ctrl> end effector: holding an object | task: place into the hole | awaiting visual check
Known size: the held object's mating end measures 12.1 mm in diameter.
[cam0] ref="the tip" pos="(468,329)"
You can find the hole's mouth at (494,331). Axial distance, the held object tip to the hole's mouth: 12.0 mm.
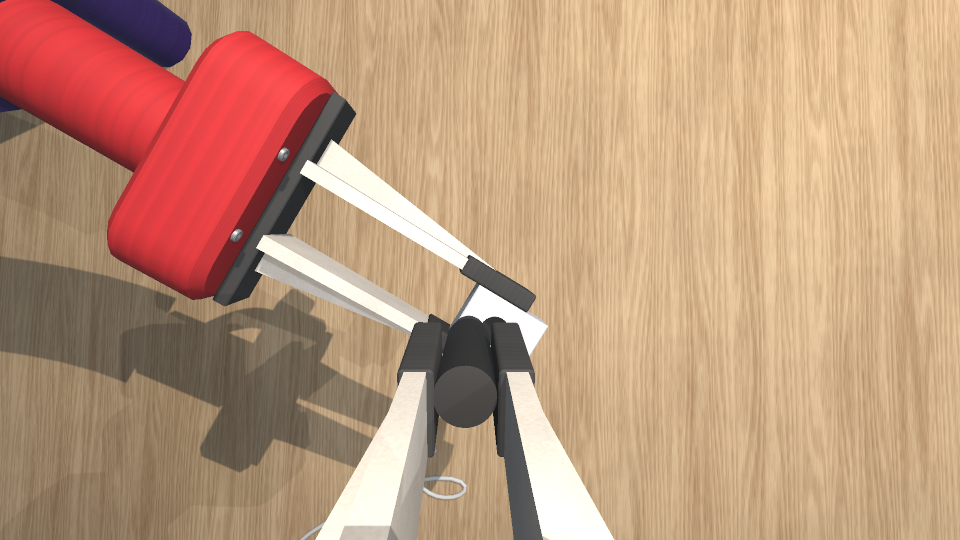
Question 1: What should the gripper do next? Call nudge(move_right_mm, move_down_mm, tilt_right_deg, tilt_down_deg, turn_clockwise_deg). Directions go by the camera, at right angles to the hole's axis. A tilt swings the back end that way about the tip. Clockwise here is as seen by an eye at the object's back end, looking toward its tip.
nudge(10.9, 3.6, 2, -1, 0)
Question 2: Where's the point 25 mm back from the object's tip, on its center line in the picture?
(467,347)
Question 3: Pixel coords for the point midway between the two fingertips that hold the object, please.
(466,357)
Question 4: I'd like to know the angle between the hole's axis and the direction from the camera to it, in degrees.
14
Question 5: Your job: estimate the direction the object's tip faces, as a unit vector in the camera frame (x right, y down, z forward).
[-0.01, -0.10, 1.00]
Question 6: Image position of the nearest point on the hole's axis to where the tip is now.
(497,338)
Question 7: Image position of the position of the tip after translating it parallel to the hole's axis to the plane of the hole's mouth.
(467,323)
